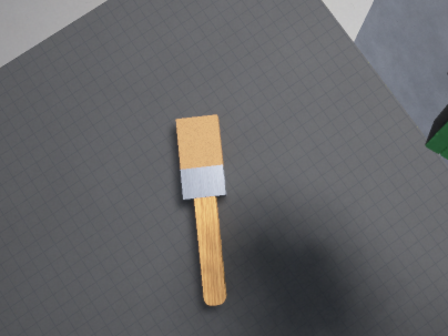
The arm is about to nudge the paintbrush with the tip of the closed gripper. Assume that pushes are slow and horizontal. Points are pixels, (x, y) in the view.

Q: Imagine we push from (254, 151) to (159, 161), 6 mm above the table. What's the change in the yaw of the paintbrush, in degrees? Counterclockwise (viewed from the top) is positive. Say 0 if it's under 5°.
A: 42

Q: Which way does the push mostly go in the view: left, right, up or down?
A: left
